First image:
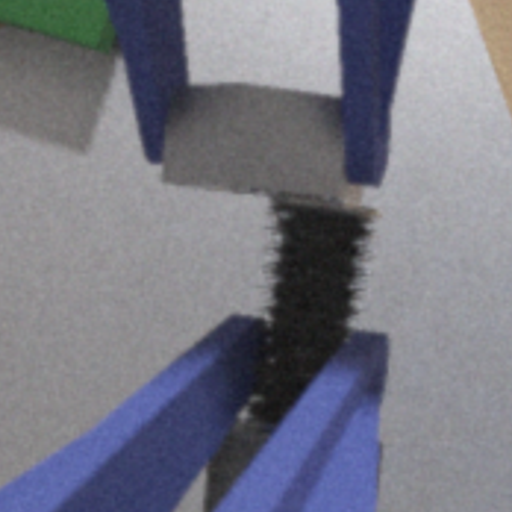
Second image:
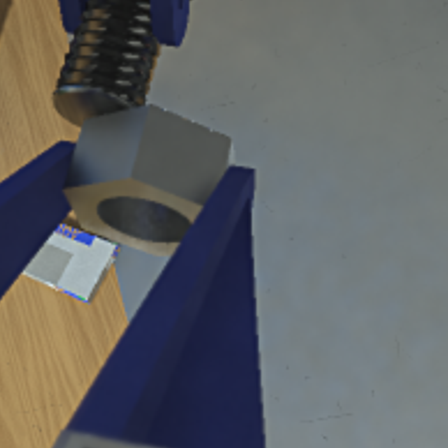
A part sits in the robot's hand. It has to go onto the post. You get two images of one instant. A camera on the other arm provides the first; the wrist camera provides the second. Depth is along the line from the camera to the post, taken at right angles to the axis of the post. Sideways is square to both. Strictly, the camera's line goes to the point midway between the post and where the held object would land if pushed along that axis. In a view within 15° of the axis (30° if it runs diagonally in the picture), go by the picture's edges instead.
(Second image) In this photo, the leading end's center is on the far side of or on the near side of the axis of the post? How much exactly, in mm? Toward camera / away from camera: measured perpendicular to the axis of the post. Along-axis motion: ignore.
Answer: 4 mm to the far side
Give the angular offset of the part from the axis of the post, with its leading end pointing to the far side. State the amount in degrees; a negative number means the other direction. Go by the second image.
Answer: 4
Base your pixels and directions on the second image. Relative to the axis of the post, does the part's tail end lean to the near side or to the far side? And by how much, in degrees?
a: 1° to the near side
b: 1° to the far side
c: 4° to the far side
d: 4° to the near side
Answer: d
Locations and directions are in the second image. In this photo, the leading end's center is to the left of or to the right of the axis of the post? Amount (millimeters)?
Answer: 13 mm right
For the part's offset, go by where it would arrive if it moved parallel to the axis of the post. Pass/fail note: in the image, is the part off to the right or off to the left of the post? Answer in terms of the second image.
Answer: Off to the right
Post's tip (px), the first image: [325, 204]
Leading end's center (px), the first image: [262, 194]
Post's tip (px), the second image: [94, 114]
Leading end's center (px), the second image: [162, 150]
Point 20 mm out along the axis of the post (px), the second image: [62, 224]
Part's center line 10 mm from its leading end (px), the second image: [149, 201]
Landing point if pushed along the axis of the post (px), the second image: [164, 144]
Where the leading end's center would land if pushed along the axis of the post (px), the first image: [261, 202]
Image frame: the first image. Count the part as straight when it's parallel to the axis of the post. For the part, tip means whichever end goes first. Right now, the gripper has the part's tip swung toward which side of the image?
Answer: Right
